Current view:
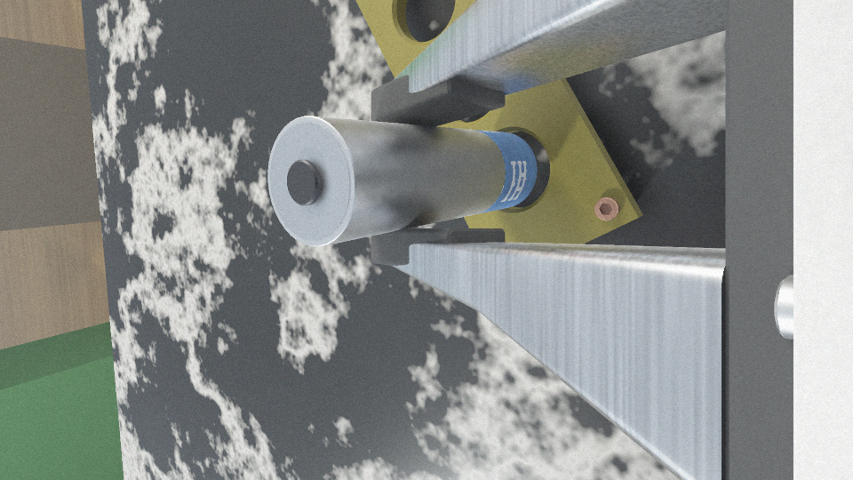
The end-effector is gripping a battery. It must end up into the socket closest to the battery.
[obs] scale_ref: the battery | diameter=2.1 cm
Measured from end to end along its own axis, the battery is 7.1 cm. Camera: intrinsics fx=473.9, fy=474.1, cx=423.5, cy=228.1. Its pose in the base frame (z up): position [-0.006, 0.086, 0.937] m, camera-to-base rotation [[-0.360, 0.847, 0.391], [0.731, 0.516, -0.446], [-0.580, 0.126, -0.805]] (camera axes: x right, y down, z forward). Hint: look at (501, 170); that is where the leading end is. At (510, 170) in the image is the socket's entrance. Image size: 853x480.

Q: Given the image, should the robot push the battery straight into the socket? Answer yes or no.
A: Yes. It's lined up and straight, so slide it straight in.
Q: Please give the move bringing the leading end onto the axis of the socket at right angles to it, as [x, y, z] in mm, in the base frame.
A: [0.0, 0.1, 0.0]
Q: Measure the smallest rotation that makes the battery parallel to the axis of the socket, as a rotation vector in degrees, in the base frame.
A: [0, 0, 0]
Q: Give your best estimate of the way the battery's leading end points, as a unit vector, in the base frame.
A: [0.00, 0.00, -1.00]
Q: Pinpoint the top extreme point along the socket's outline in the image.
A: (509, 130)
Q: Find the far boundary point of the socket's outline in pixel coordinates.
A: (476, 172)
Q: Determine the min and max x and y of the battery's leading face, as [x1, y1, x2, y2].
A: [469, 132, 537, 207]
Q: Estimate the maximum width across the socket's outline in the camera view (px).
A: 79 px
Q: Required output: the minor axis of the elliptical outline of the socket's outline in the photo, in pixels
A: 71 px
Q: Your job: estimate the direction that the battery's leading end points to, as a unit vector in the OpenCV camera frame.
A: [0.58, -0.13, 0.81]
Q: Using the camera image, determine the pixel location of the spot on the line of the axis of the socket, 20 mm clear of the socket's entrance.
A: (477, 172)
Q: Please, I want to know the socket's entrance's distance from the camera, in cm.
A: 14.0 cm
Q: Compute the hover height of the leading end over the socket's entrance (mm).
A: 5.6 mm
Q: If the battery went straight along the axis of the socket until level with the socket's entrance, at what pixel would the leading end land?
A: (510, 170)
